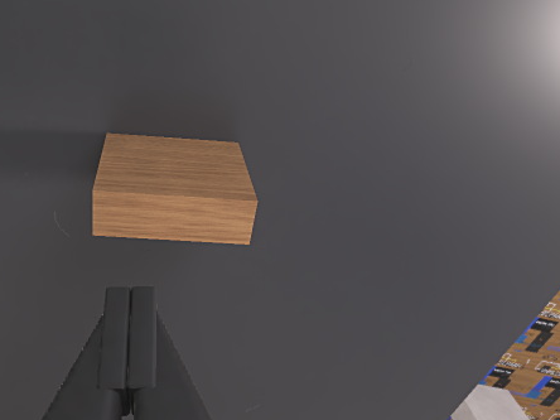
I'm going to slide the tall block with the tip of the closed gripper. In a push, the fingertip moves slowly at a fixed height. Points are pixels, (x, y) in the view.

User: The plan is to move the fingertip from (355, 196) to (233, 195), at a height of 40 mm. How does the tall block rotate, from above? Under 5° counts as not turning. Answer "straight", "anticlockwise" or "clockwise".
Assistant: straight
